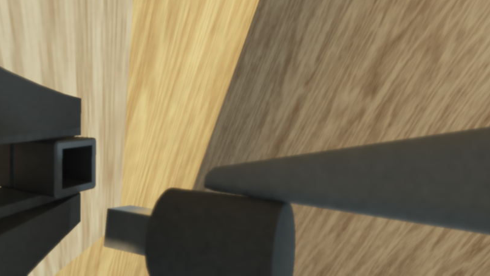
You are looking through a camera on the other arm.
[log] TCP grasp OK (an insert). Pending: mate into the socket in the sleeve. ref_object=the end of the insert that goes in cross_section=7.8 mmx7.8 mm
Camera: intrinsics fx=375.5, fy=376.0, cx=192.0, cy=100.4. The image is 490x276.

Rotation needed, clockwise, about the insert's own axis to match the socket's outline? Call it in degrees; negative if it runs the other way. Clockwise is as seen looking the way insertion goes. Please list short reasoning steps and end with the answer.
Across its leading end, its midline runs from (114, 243) to (118, 206)
Matched to the socket, that would run from (116, 242) to (116, 206)
So it's rolled about 9° clockwise
Final answer: -9
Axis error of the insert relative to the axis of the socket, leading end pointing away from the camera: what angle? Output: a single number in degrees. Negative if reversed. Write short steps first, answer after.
If it were straight, the insert would be seen about 50° from end-on
It's seen about 53° from end-on
Its rear end leans 53 - 50 = 3° farther from the camera, so its leading end points closer to the camera
Final answer: -3
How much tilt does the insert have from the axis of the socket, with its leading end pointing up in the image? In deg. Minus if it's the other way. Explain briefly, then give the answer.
Leading end at (116, 224)
30 mm back along its center line: (246, 249)
If it were straight, that would be at (243, 252)
The difference has a component of 3.1 px up in the image
At about 5.91 px/mm, that's 3.1 / 5.91 = 0.5 mm
Its rear end leans asin(0.5 / 30) = 1° that way, so its leading end points down in the image
Final answer: -1
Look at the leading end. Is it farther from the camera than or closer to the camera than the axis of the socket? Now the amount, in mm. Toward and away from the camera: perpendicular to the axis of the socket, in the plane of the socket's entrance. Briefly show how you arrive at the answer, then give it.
Leading end at (116, 224), socket at (77, 166)
Gap along the axis ≈ 7.8 mm
Pushed straight in, it lands at (90, 219)
Its miss has a component of 25.2 px farther from the camera
Scale that way ≈ 3.23 px/mm
Offset = 25.2 / 3.23 = 7.8 mm
Final answer: 7.8 mm farther
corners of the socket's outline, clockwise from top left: (62, 148), (92, 145), (92, 182), (61, 189)
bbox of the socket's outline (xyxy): [61, 145, 92, 189]
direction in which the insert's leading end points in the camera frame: [-0.89, 0.00, 0.46]
